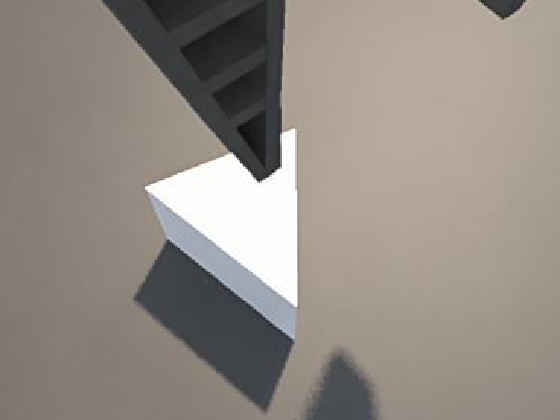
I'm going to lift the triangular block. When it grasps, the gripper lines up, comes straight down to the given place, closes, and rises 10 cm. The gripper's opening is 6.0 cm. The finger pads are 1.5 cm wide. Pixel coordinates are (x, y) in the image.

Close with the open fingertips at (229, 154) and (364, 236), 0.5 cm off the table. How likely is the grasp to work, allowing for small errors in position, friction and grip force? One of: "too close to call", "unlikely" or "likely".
too close to call
